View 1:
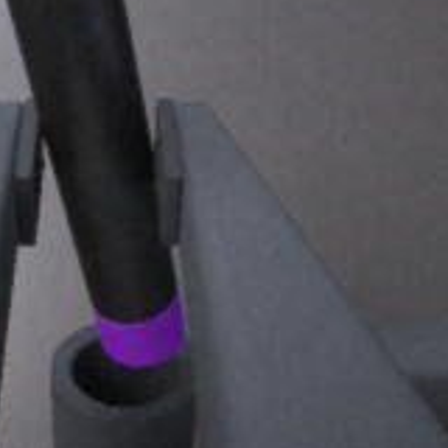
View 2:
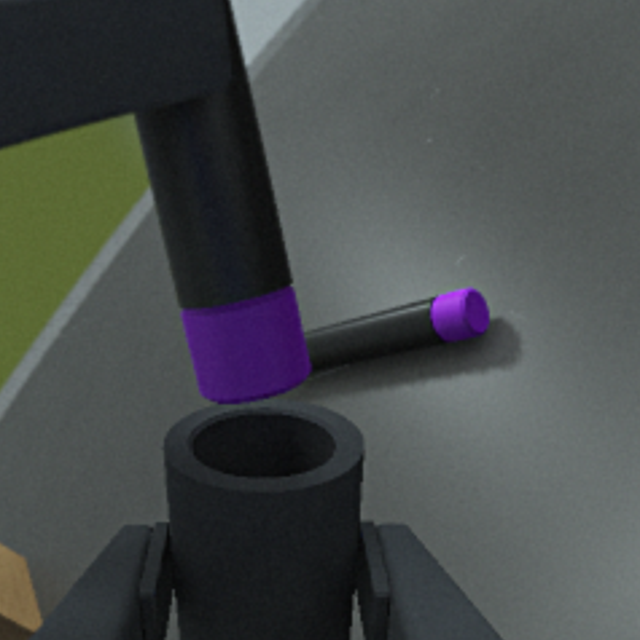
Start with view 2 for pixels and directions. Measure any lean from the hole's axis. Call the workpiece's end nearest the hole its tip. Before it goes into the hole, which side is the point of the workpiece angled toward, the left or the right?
It's angled toward the right.

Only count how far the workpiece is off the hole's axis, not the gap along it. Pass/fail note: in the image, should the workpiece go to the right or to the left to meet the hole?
To the right

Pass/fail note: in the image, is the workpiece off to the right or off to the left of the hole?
Off to the left

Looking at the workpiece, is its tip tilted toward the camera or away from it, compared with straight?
toward

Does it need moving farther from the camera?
Yes.

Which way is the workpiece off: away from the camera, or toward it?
toward

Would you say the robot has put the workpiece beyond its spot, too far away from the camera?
No
